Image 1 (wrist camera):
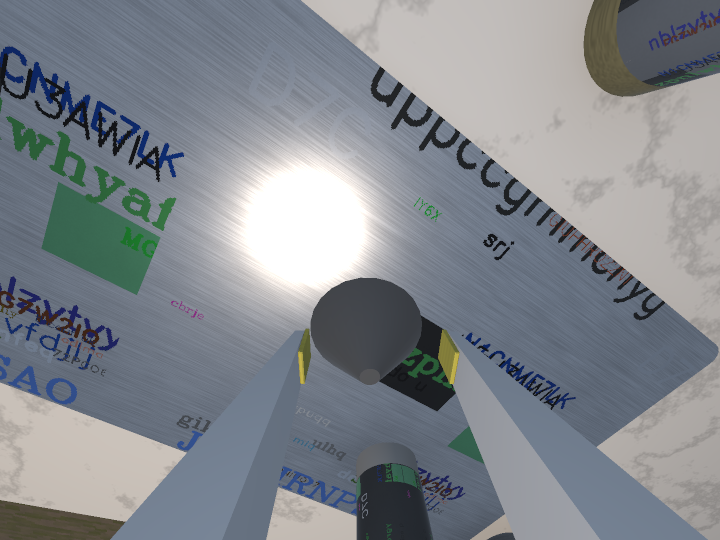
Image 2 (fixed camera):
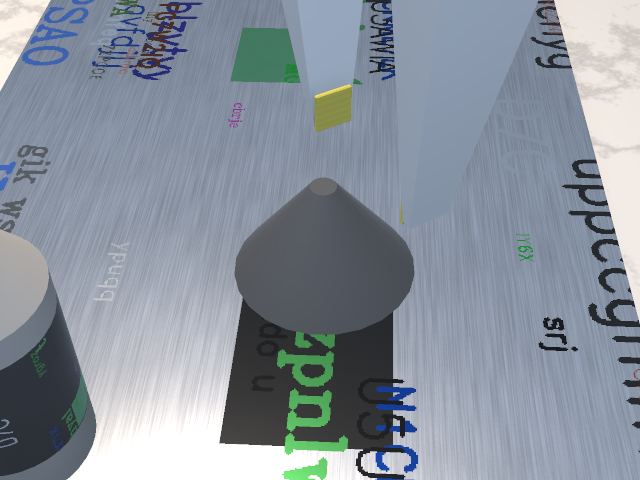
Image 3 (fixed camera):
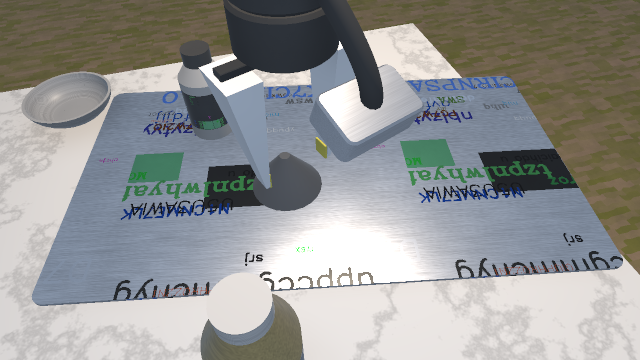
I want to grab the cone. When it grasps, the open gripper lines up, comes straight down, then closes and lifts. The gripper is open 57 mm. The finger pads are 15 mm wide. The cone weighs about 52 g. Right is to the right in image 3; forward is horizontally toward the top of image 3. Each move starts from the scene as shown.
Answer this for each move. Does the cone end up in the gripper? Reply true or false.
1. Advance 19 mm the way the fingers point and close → false
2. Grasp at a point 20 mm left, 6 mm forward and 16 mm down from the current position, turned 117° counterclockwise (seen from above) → false
